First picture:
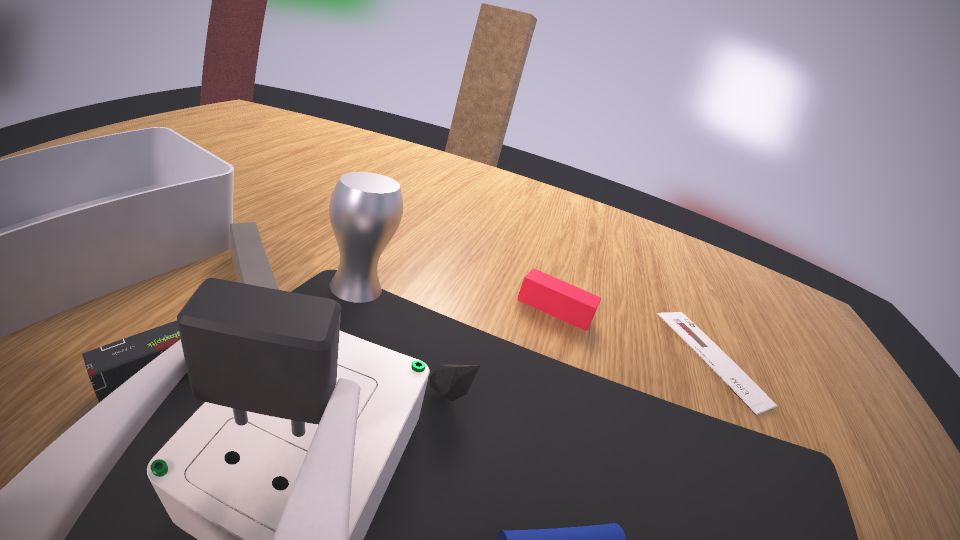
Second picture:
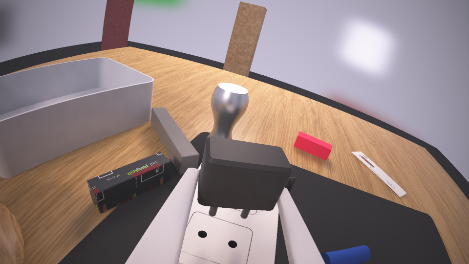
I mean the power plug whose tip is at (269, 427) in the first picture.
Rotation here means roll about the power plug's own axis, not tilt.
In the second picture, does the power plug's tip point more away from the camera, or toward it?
away
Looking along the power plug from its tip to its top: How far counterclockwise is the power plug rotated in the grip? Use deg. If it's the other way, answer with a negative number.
-7.8
